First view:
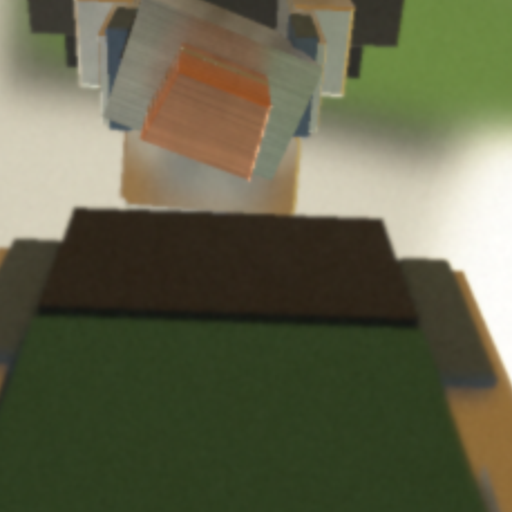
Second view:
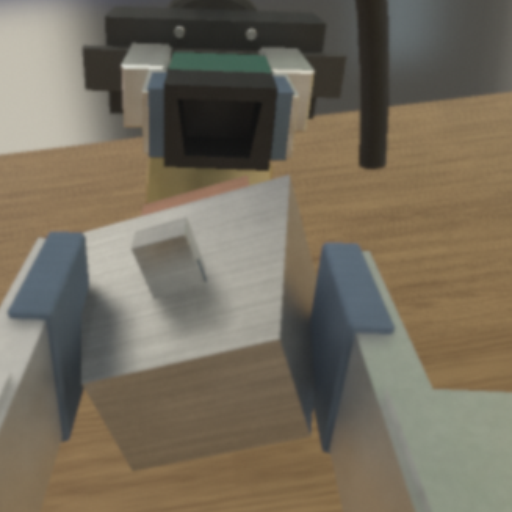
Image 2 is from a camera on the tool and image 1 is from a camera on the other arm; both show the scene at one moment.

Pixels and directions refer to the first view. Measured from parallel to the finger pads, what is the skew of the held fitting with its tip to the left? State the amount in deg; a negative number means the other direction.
0
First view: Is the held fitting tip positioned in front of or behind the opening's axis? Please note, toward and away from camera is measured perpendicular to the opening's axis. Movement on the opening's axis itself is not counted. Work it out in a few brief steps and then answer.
The first view: tip at (209, 126), opening at (224, 311)
The second view: tip at (206, 219), opening at (218, 129)
Let g be the gap along the axis, d the offset away from the first view's camera, and s the offset to the right in the first view
s ≈ -3.2 mm
In the first view it looks 38.3 mm out along the axis: 0.56 g - 0.83 d - 0.02 s = 38.3
In the second view it looks 21.2 mm out along the axis: 0.32 g - 0.95 d + 0.06 s = 21.2
Solving: g = 69.7 mm, d = 1.0 mm
Answer: Behind
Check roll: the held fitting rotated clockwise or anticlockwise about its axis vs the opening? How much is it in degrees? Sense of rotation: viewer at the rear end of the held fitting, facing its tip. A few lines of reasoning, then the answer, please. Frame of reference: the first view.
Across its tip, its midline runs from (156, 106) to (262, 146)
Matched to the opening, that would run from (152, 124) to (266, 128)
So it's rolled about 20° anticlockwise
Answer: Anticlockwise, 20 deg
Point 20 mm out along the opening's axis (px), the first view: (224, 238)
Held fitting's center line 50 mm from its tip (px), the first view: (213, 56)
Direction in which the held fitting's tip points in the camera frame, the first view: [-0.01, 0.53, -0.85]
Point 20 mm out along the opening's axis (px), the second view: (218, 150)
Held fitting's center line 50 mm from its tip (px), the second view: (200, 363)
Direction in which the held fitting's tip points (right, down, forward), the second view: [0.03, -0.51, 0.86]
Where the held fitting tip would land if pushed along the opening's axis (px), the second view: (209, 126)
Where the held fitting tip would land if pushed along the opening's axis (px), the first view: (199, 315)
